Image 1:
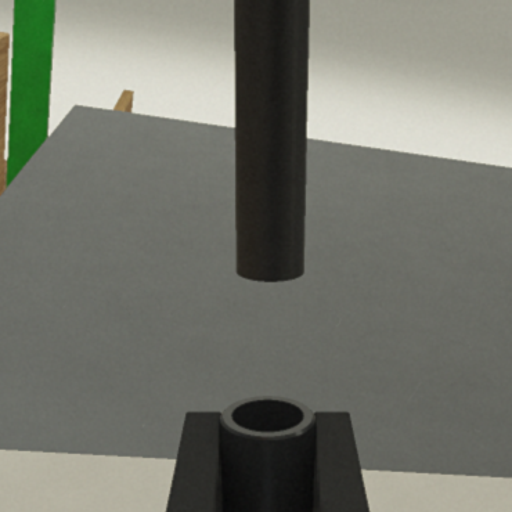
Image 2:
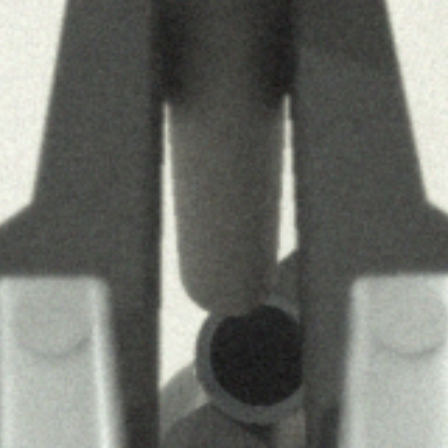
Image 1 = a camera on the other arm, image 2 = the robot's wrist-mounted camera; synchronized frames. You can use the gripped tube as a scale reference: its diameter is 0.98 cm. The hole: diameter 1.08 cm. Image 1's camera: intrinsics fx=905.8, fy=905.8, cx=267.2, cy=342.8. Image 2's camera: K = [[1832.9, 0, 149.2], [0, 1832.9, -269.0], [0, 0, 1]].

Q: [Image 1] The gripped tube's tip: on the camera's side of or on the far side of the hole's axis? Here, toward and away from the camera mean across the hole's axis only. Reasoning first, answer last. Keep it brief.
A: Image 1: leading end at [270, 271], hole at [267, 415]
Image 2: leading end at [228, 267], hole at [259, 354]
Let g be the gap along the axis, d the offset away from image 1's camera, and s the offset to the right in image 1
s ≈ 0.3 mm
In image 1 it looks 20.6 mm out along the axis: 0.89 g + 0.45 d = 20.6
In image 2 it looks -3.3 mm across the axis (right is positive): -0.88 d + 0.47 s = -3.3
Solving: g = 21.2 mm, d = 3.9 mm
Answer: far side

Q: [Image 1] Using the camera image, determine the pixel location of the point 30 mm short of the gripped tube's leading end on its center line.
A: [271, 52]

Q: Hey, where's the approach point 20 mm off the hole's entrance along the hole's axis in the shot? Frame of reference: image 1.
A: [267, 287]

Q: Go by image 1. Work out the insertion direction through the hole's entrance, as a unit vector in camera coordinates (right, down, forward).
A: [0.00, 0.93, 0.38]

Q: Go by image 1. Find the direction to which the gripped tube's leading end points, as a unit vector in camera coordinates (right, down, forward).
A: [-0.01, 0.93, 0.38]

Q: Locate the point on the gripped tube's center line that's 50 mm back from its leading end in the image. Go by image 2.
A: [225, 43]

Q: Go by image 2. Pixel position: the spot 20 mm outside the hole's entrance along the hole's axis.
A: [261, 294]

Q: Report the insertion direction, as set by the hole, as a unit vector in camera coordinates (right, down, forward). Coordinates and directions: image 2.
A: [0.04, 0.57, 0.82]

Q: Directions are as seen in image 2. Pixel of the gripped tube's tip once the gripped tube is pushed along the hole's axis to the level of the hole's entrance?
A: [229, 332]

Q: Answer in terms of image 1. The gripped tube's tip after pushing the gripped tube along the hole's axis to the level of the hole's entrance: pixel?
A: [269, 403]

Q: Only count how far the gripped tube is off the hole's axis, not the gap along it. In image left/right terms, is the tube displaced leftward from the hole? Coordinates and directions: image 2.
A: Yes

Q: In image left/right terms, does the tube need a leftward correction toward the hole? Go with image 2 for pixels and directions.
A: No
